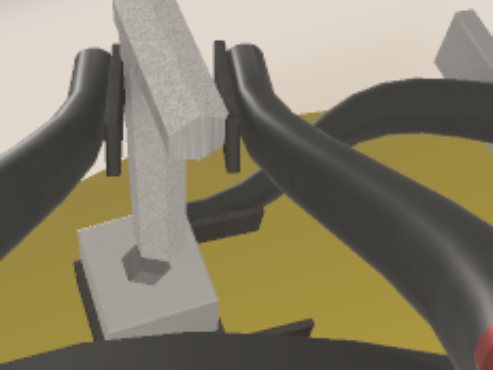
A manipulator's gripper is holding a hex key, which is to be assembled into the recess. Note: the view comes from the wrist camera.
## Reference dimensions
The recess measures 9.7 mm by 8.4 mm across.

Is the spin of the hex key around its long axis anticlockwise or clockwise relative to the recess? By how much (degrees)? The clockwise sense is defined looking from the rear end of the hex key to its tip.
1° anticlockwise
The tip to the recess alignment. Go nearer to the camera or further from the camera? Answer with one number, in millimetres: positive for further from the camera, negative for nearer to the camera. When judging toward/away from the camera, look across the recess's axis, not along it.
2.3
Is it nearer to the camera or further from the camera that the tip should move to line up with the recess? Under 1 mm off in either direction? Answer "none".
further
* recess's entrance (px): (146, 263)
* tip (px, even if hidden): (159, 241)
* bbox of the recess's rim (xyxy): [121, 242, 170, 285]
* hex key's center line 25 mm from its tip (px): (156, 159)
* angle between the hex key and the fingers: 61°
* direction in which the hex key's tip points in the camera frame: [0.01, 0.66, 0.75]
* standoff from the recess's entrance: 11.9 mm
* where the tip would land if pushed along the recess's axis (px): (161, 273)
